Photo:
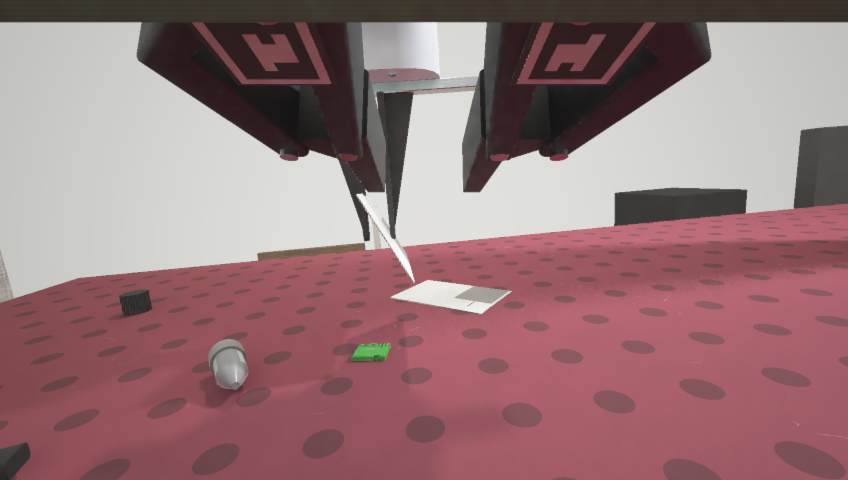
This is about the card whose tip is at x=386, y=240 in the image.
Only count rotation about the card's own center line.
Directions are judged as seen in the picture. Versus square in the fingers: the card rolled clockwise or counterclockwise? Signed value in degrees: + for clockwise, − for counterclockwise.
-27
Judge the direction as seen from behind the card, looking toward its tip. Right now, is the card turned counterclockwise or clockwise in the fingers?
clockwise
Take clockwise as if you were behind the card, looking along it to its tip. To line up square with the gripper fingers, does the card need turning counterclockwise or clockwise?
counterclockwise
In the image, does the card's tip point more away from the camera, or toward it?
toward
